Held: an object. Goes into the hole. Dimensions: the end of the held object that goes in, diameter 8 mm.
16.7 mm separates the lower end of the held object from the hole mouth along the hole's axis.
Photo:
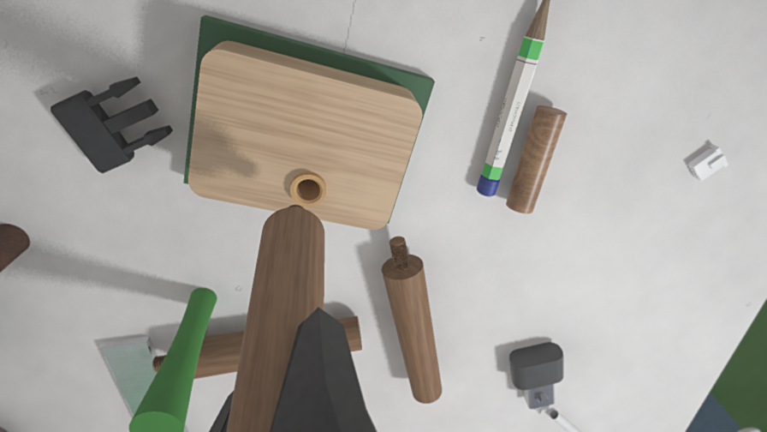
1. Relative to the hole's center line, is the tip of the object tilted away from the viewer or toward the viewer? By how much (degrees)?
away, 1°

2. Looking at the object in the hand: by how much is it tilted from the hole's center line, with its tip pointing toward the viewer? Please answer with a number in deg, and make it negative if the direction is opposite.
-1

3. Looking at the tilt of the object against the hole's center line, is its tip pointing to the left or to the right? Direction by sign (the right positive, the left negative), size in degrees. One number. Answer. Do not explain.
-1

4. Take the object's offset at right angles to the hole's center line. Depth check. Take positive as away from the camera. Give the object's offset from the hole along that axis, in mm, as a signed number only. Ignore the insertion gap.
+1.6

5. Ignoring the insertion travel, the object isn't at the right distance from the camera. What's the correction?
Bring it closer to the camera.
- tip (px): (295, 213)
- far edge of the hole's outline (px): (307, 201)
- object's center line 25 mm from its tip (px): (292, 249)
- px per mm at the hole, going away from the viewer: 2.3
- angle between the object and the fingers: 8°
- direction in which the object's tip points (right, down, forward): [-0.13, -0.45, 0.88]
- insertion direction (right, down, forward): [-0.11, -0.47, 0.87]
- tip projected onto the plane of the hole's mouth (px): (298, 193)
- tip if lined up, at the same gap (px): (306, 210)
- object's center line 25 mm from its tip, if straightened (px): (291, 250)
